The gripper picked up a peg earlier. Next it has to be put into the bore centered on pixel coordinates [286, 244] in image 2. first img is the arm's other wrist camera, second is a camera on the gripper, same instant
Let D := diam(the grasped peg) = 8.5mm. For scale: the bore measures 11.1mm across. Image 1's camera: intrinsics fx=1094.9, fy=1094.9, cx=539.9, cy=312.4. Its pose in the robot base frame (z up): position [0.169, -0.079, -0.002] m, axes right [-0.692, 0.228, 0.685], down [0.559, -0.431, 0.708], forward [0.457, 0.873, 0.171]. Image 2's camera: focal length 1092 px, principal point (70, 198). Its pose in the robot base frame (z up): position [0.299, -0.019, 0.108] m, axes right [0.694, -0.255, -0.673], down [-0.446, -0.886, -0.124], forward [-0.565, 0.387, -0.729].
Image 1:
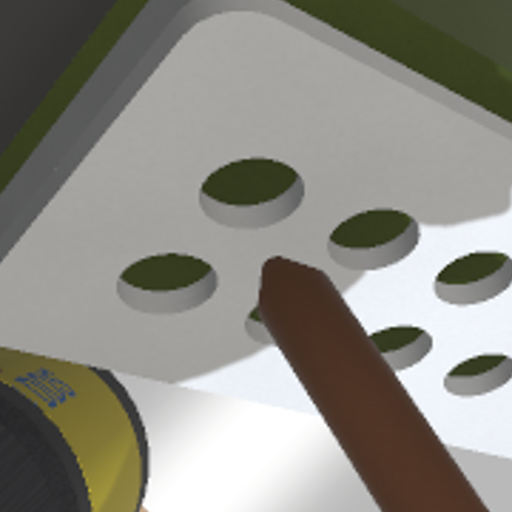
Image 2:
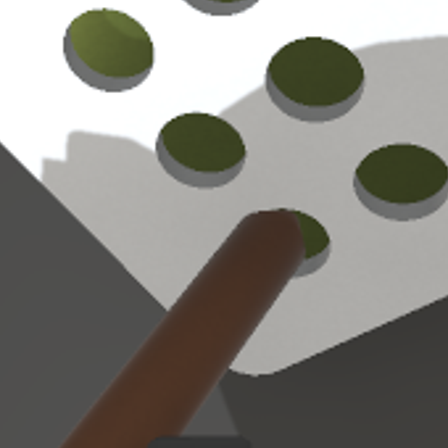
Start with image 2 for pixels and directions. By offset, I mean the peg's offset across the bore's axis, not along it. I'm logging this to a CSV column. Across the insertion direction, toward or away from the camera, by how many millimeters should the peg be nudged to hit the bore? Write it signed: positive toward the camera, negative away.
-7.1
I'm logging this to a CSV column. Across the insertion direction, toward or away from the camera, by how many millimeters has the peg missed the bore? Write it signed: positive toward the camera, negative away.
7.1
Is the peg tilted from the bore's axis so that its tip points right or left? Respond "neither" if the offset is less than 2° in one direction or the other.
Right
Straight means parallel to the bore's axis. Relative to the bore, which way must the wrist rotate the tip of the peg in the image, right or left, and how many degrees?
Left, 17 degrees
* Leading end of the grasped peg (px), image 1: (273, 265)
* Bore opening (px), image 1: (252, 194)
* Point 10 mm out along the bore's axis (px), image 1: (266, 266)
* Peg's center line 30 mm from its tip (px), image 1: (408, 471)
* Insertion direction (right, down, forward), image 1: [-0.28, -0.79, 0.54]
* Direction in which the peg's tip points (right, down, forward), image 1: [-0.55, -0.69, 0.47]
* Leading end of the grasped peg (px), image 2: (287, 219)
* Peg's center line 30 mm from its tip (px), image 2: (170, 375)
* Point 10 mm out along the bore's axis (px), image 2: (277, 295)
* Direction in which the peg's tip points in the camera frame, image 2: [0.53, -0.51, 0.68]
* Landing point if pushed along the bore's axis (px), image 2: (291, 198)
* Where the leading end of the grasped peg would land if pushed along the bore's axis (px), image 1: (267, 236)
